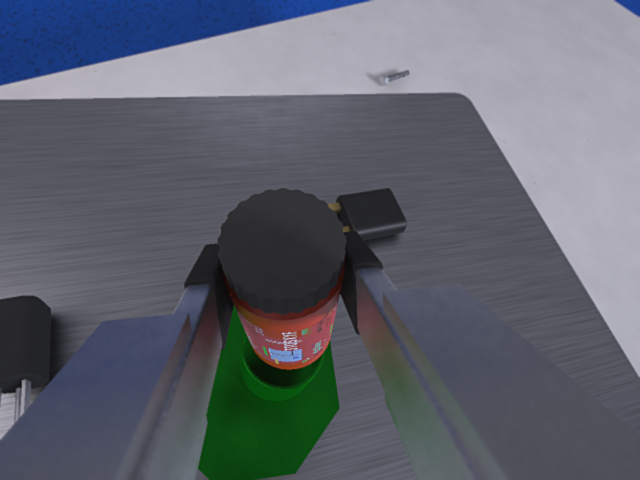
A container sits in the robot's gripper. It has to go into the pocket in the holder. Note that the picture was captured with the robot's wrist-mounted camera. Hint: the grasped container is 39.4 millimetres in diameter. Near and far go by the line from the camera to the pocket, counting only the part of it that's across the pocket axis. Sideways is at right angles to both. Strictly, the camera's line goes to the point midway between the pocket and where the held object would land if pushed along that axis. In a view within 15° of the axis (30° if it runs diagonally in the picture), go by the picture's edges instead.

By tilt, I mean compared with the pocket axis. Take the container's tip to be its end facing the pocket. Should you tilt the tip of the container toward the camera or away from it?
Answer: toward
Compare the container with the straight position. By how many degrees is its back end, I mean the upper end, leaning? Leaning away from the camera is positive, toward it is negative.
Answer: -4°
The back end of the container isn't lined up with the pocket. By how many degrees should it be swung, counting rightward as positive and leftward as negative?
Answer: +8°
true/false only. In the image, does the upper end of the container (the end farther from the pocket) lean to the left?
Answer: true
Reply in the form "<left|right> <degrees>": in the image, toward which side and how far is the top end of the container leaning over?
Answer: left 8
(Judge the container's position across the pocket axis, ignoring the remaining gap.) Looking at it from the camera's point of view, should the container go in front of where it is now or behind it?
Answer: front
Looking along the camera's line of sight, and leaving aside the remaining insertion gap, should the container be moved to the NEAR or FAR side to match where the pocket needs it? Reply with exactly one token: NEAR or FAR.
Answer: NEAR
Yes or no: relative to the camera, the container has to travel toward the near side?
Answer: Yes
